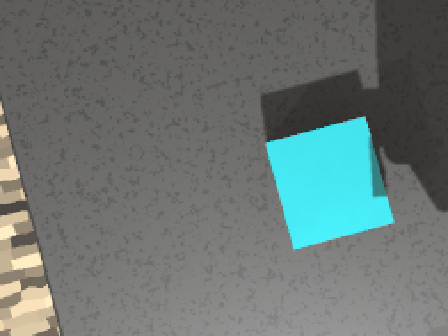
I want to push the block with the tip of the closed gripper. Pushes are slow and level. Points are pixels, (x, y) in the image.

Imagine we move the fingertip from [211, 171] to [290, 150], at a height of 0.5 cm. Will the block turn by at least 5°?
Yes.
